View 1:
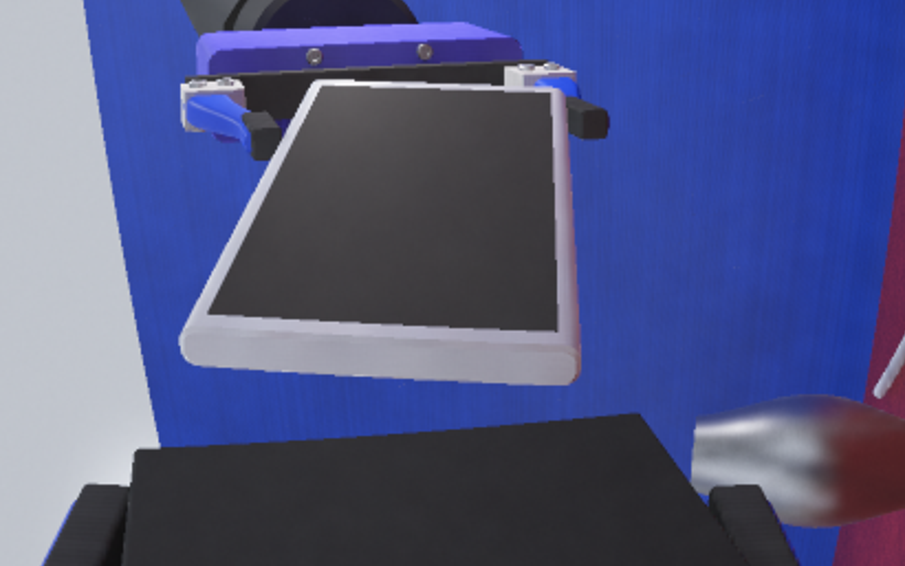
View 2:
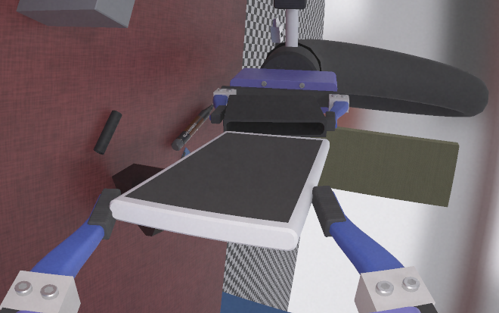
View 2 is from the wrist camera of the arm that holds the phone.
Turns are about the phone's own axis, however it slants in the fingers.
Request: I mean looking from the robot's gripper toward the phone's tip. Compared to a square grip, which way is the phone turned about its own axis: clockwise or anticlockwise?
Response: clockwise
